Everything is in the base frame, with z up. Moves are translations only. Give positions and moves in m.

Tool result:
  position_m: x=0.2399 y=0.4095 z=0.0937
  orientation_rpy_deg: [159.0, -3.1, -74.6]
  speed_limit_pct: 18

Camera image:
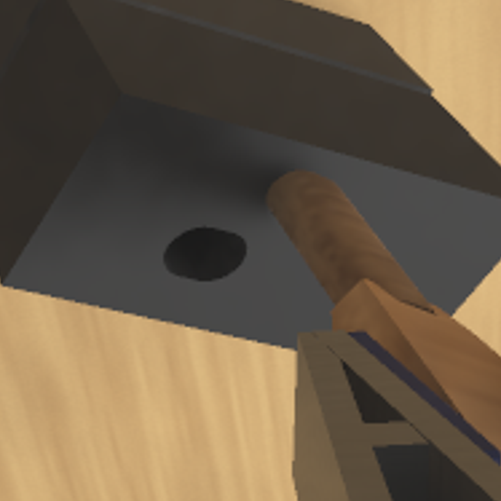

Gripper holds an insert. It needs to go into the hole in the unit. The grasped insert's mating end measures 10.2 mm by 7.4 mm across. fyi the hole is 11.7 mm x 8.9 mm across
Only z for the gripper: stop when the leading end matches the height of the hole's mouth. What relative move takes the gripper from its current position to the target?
x=0.0000 y=0.0000 z=-0.0004

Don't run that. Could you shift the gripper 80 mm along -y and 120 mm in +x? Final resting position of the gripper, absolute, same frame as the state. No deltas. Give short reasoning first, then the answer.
Now at x=0.2399 y=0.4095 z=0.0937
Move by x=0.1200 y=-0.0800 z=0.0000
x: 0.2399 + 0.1200 = 0.3599
y: 0.4095 - 0.0800 = 0.3295
z: 0.0937 + 0.0000 = 0.0937
Answer: x=0.3599 y=0.3295 z=0.0937
